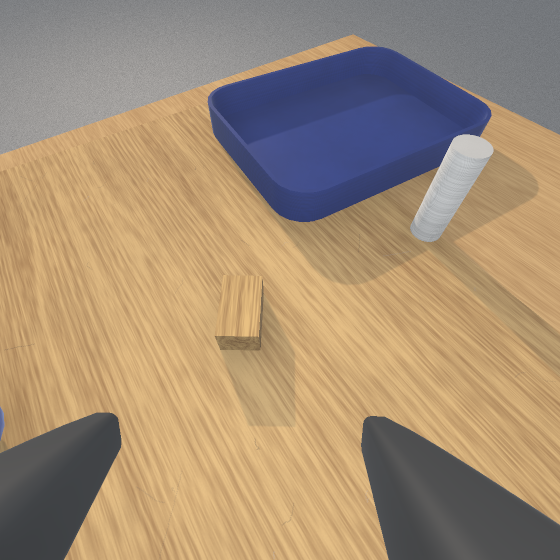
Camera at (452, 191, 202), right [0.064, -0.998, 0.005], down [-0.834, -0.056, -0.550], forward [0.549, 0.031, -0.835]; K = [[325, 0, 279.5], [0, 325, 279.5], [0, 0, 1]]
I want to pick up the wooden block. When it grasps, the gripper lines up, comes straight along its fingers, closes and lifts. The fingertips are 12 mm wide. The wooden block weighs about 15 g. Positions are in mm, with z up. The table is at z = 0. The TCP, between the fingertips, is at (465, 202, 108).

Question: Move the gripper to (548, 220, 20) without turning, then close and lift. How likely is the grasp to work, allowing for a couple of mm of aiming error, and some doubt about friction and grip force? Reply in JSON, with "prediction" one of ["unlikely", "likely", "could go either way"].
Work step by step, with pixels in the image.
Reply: Open fingertips: (193, 308) and (294, 309)
Their height above the table: 20 mm
Way in: clear.
The fingers overlap it by 11 mm from their tips.
Width at the pads: 26 mm
Once gripped, the pads press on it head-on.
Weight: about 15 g
Center of mass: (241, 312)
The pads can hold that.
Answer: {"prediction": "likely"}

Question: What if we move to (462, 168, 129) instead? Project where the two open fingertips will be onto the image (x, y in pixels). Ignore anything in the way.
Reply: (241, 437) and (556, 441)

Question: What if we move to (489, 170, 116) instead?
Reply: (251, 338) and (478, 341)

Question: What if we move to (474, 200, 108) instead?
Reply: (139, 393) and (367, 396)
